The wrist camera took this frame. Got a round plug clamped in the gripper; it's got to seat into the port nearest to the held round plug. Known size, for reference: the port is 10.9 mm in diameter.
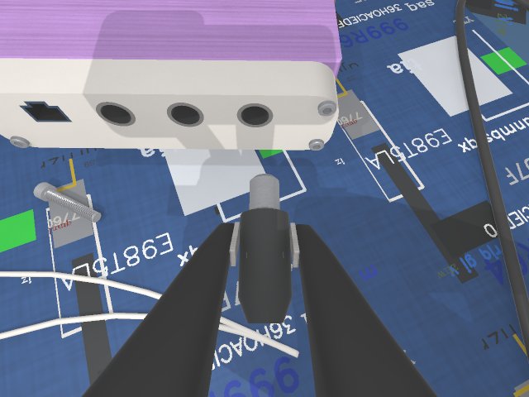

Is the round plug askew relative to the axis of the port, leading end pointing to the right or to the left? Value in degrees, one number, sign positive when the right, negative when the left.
-1
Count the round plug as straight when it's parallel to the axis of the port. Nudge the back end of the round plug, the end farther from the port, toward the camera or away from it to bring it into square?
Toward the camera
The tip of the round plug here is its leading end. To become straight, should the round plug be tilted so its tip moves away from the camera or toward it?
It should be tilted so its tip moves away from the camera.
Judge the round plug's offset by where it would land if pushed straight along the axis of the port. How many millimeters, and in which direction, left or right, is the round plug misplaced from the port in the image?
4 mm, right
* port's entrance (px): (255, 115)
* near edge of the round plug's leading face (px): (264, 173)
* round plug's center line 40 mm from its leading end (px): (265, 299)
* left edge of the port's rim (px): (240, 115)
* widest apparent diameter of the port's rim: 28 px
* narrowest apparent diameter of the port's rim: 19 px
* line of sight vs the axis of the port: 50°
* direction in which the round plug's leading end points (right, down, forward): [-0.01, -0.93, 0.37]
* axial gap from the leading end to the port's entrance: 27 mm
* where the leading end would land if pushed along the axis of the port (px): (264, 116)
